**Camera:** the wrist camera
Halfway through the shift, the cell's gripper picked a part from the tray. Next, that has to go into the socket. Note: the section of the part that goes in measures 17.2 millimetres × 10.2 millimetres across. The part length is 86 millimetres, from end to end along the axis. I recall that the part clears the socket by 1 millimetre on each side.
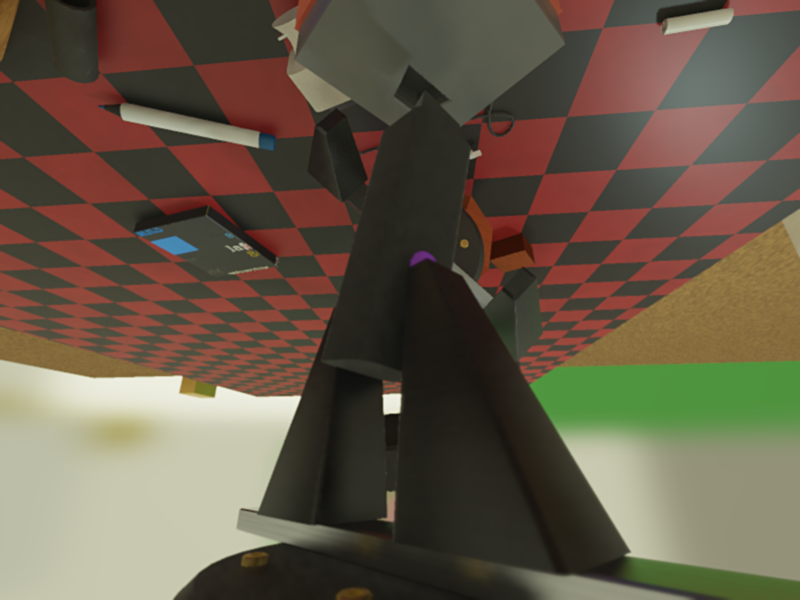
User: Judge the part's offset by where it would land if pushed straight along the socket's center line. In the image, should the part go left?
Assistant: Yes
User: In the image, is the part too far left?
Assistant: No
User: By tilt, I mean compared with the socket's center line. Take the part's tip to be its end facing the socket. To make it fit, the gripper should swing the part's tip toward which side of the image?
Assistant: Left
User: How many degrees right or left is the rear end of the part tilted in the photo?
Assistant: 11.6° left.
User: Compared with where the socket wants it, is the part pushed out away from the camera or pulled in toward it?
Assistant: Pulled in
